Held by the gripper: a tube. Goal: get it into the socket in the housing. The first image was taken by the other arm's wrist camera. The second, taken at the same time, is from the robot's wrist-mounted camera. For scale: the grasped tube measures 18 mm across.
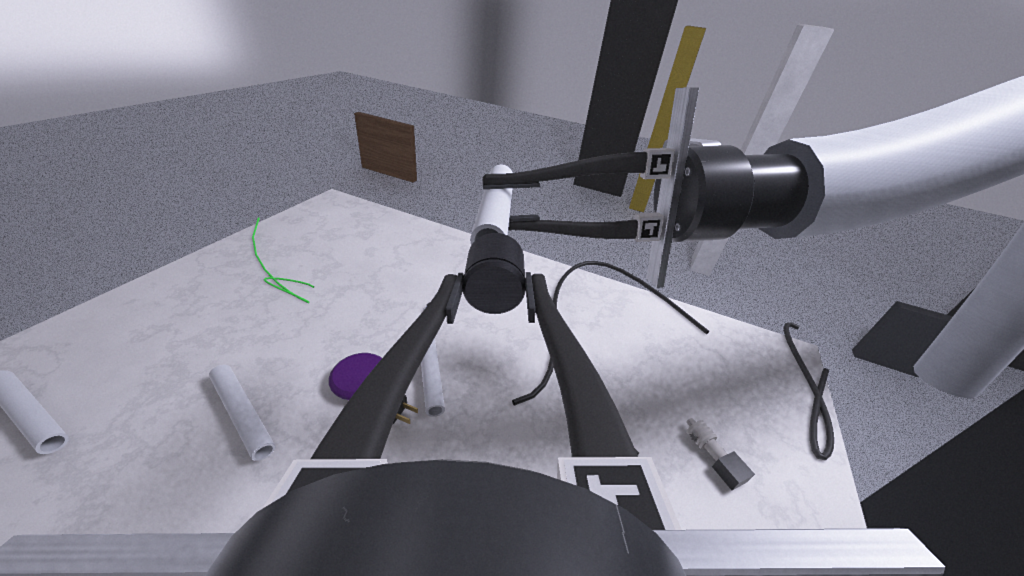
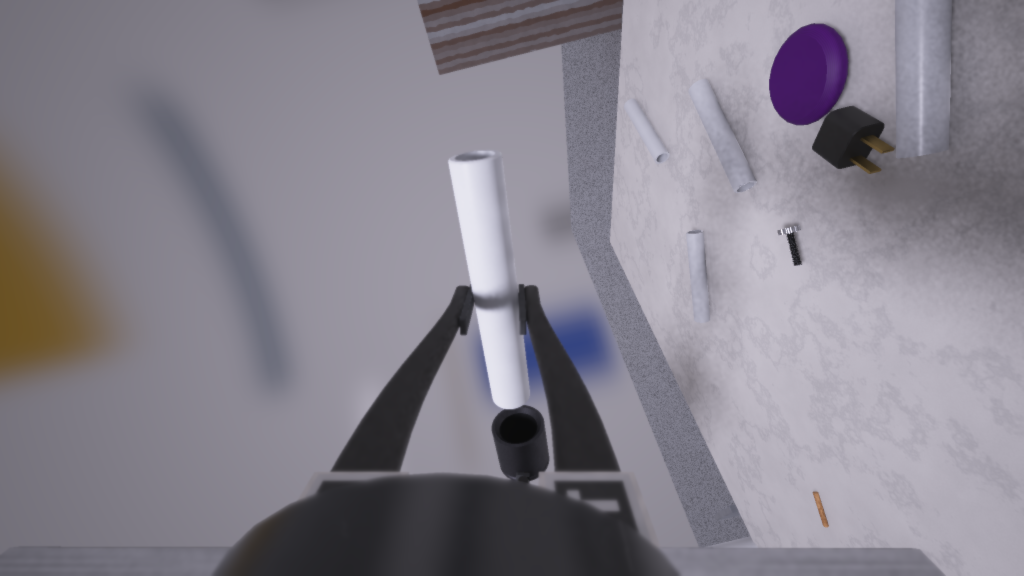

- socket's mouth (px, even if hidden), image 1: (495,258)
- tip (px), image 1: (488,241)
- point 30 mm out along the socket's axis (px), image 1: (497,230)
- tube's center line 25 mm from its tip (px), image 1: (492,221)
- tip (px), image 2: (511,394)
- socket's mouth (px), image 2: (517,424)
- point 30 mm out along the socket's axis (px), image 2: (508,377)
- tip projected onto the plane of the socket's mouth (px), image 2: (515,418)
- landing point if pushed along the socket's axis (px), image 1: (486,256)

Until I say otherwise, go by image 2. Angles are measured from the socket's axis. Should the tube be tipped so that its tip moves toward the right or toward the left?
Its tip should move toward the right.

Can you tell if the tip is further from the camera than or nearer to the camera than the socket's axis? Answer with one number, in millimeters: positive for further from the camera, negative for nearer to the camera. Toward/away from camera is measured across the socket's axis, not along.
+4.3

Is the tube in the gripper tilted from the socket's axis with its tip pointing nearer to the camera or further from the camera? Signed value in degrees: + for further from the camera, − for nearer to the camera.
+2.3

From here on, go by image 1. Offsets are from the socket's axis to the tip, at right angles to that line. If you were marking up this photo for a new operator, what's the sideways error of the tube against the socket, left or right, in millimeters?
Left, 4.3 mm

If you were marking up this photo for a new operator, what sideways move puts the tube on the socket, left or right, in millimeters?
Right, 4.3 mm
